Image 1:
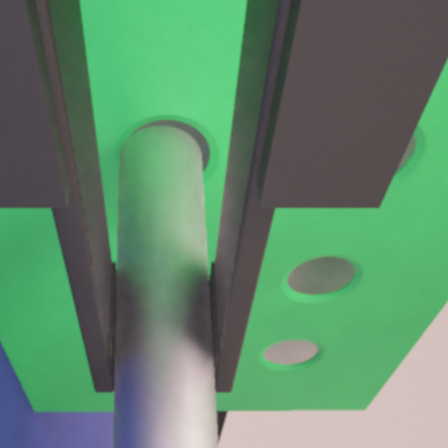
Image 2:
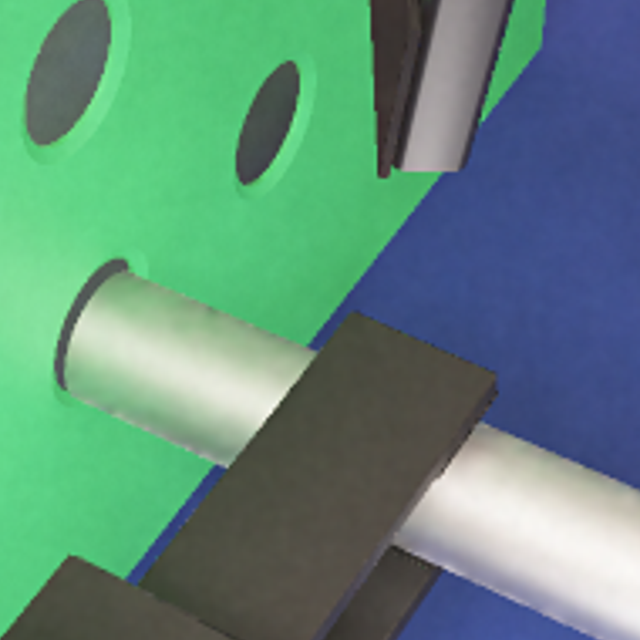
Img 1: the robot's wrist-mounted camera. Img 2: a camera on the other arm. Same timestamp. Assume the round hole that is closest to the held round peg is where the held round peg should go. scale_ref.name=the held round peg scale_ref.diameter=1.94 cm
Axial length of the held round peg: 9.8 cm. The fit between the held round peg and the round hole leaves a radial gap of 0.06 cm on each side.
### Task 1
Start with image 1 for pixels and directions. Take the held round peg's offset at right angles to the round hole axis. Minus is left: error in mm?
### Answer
-1.5 mm
